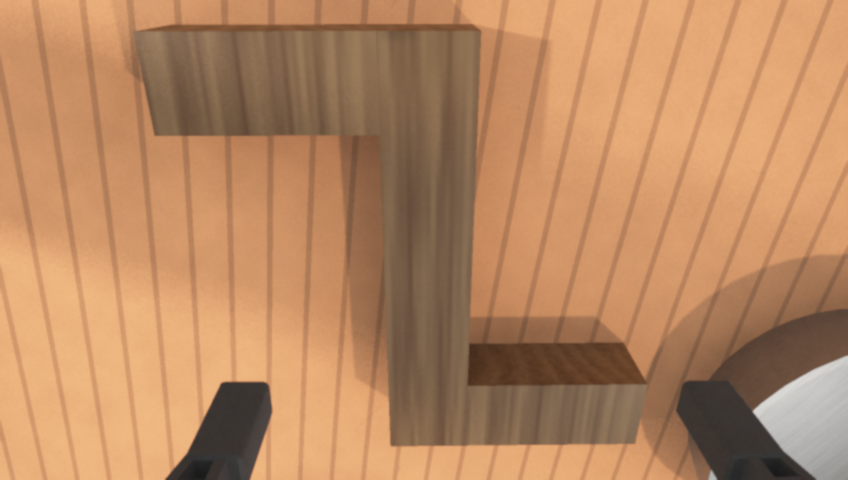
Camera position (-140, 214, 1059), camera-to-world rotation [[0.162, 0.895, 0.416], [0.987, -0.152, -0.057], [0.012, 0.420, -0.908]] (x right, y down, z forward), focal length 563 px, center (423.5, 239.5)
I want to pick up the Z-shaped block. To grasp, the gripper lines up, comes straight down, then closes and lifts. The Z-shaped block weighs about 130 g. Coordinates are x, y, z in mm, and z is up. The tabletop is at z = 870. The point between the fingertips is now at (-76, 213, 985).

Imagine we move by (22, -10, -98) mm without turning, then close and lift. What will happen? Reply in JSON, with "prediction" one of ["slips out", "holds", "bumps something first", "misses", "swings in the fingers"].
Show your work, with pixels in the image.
Open fingertips: (328, 258) and (526, 258)
Their height above the table: 16 mm
Way in: clear.
The fingers overlap it by 10 mm from their tips.
Width at the pads: 28 mm
Once gripped, the pads press on it head-on.
Weight: about 130 g
Center of mass: (427, 256), 2 mm horizontally from the middle of where it's gripped
The pads can hold that.
Answer: {"prediction": "holds"}
